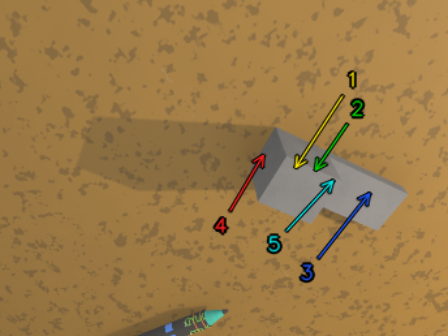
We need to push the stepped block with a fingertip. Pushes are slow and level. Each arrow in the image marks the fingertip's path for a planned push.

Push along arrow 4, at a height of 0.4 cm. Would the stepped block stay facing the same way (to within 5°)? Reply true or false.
false
